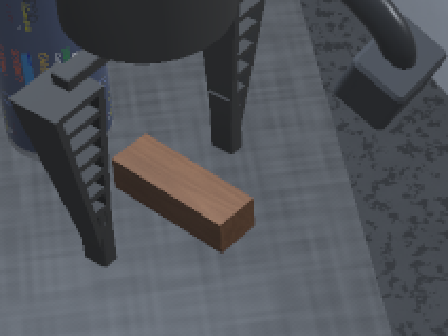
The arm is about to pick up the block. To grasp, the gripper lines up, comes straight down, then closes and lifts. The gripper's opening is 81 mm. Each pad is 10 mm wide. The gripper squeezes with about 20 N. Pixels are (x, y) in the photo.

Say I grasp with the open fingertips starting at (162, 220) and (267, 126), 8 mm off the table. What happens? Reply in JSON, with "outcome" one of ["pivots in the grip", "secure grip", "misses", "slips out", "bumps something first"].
{"outcome": "secure grip"}
